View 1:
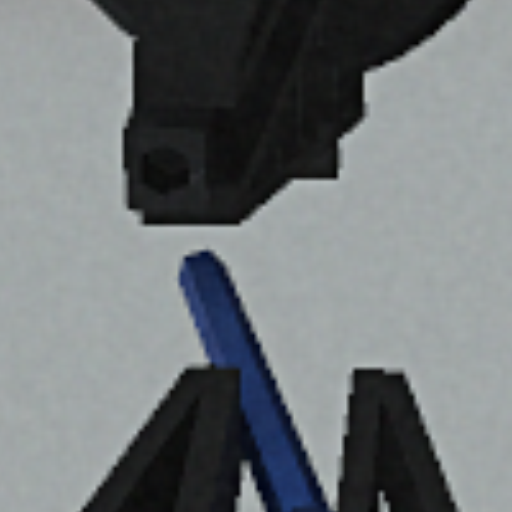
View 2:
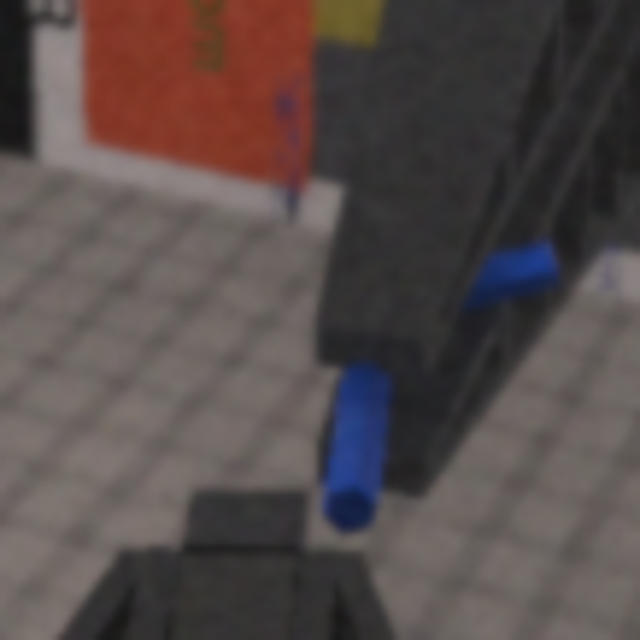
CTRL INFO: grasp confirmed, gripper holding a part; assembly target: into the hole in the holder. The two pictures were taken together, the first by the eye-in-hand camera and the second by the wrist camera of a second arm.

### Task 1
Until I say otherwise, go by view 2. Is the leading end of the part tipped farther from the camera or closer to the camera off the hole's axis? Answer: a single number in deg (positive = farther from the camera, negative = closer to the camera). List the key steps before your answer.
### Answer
Leading end at (349, 510)
30 mm back along its center line: (366, 379)
If it were straight, that would be at (366, 297)
The difference has a component of 74.7 px farther from the camera
At about 9.75 px/mm, that's 74.7 / 9.75 = 7.7 mm
Its back end leans asin(7.7 / 30) = 15° that way, so its leading end points closer to the camera
=> -15

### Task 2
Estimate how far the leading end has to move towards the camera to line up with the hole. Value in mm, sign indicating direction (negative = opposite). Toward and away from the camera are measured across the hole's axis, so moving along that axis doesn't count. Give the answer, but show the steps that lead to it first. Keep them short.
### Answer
View 2: leading end at (349, 510), hole at (251, 531)
View 1: leading end at (200, 270), hole at (164, 170)
Let g be the gap along the axis, d the offset away from view 2's camera, and s the offset to the right in view 2
s ≈ 7.1 mm
In view 2 it looks 2.5 mm out along the axis: 0.62 g - 0.79 d + 0.03 s = 2.5
In view 1 it looks 5.9 mm across the axis (right is positive): 0.91 d + 0.42 s = 5.9
Solving: g = 7.8 mm, d = 3.2 mm
=> 3.2

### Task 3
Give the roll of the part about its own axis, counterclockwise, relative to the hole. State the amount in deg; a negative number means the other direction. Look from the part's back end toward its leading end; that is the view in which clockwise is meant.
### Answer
-16
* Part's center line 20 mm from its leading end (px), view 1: (238, 364)
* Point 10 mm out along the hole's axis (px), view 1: (151, 211)
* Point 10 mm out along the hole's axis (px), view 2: (261, 449)
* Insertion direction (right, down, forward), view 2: [-0.01, 0.58, -0.81]
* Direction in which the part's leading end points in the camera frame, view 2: [0.00, 0.35, -0.94]
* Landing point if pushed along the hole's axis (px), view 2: (344, 576)
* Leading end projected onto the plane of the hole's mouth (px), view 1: (209, 236)

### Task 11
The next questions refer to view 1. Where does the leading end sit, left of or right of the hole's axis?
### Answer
Right

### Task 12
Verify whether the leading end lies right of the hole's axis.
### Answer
Yes
